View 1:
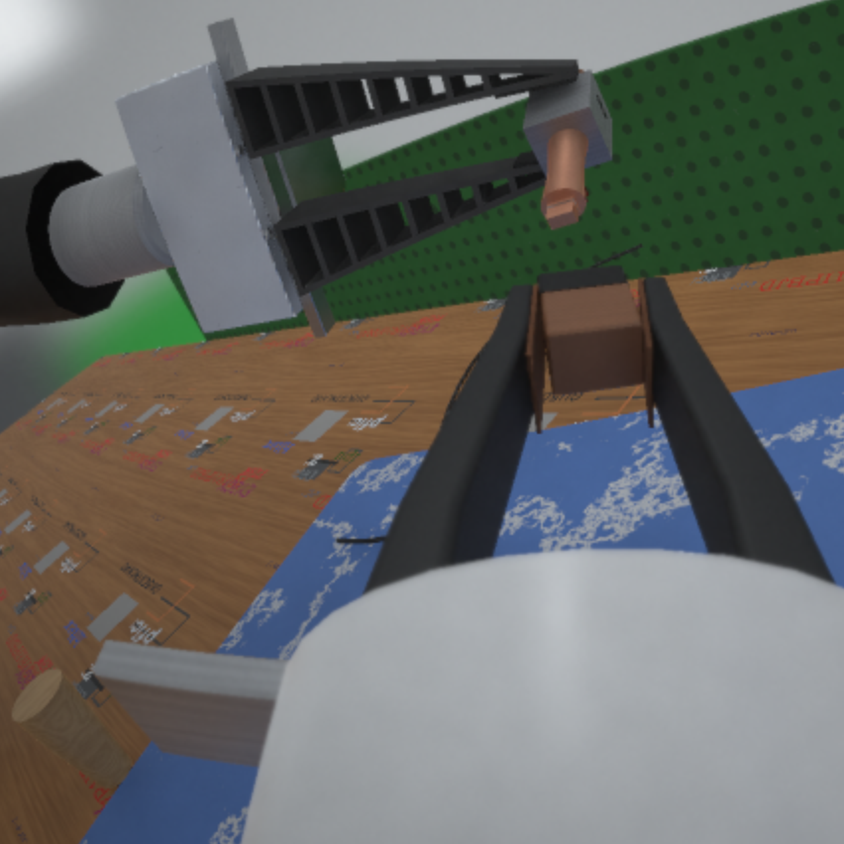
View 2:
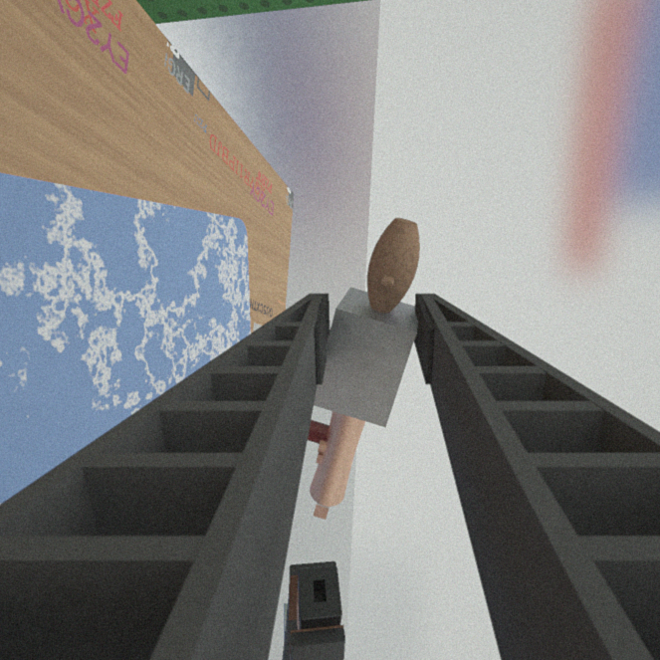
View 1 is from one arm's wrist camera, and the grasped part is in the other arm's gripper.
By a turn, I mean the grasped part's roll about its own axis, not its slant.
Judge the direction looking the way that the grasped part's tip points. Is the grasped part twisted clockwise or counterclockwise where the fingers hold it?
Clockwise
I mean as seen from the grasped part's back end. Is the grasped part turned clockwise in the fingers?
Yes
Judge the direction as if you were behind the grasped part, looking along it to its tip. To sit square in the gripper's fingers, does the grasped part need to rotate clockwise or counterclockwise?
Counterclockwise
